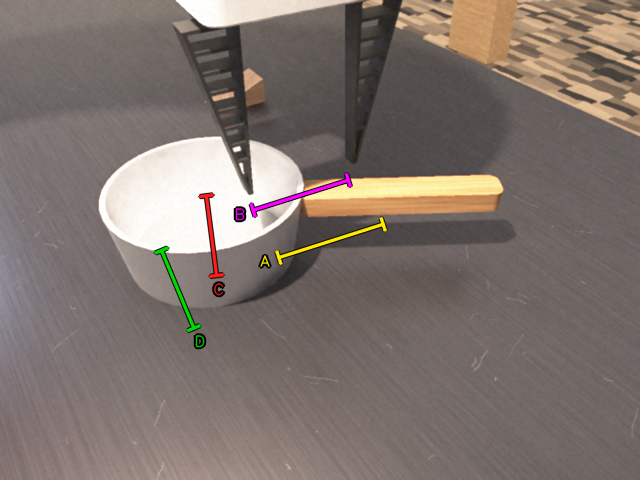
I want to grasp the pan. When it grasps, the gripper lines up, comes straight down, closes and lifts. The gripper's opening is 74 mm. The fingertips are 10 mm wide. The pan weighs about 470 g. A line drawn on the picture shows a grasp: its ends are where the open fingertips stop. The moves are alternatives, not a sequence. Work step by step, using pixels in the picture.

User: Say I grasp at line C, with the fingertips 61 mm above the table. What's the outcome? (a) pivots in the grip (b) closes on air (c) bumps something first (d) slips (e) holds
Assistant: Open fingertips: [206, 195] and [216, 275]
Way in: clear.
Between the pads: nothing. They close 8 mm short of it.
Answer: b

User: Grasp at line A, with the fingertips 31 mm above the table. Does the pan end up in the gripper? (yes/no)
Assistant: Open fingertips: [278, 257] and [383, 224]
Way in: a finger hits the pan at [268, 227].
Answer: no
